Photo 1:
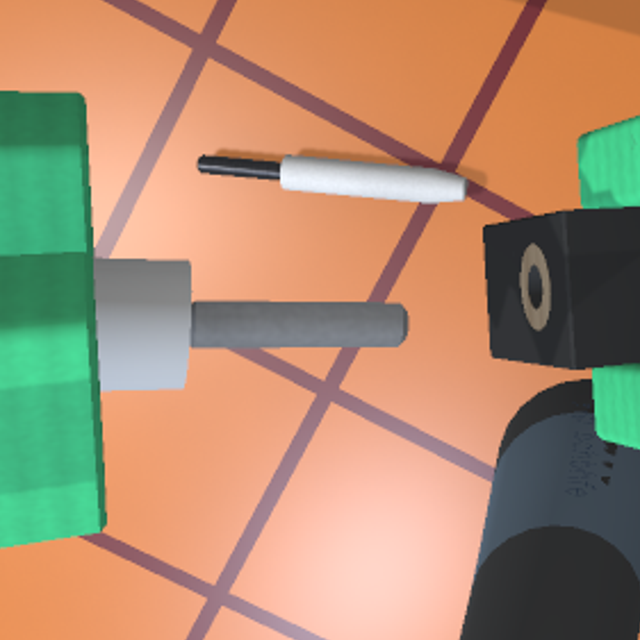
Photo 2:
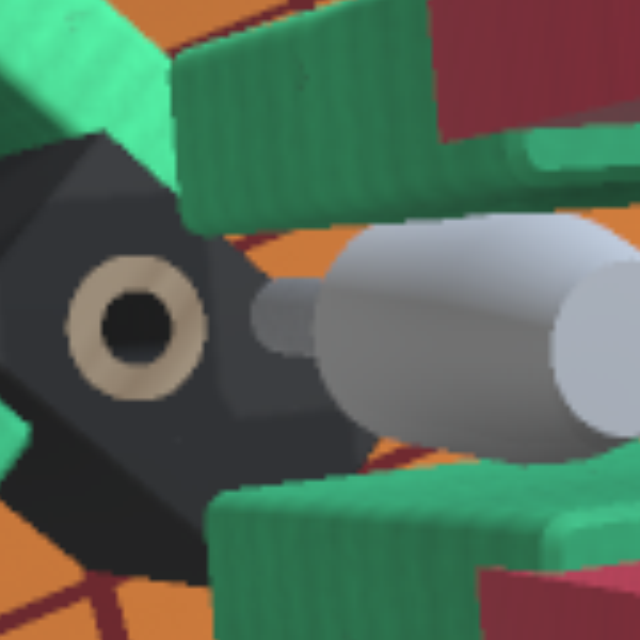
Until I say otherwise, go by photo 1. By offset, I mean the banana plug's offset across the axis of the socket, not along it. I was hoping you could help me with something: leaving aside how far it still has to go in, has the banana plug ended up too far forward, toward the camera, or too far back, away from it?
back

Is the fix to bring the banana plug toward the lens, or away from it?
Toward the lens, 2.6 mm.

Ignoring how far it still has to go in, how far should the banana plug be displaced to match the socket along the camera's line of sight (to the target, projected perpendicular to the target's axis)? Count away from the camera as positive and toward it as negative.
-2.6 mm

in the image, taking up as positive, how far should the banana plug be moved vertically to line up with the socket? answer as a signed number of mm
+2.4 mm

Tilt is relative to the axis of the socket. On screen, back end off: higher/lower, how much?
Higher, 5°

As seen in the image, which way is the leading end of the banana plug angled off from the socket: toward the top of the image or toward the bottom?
bottom
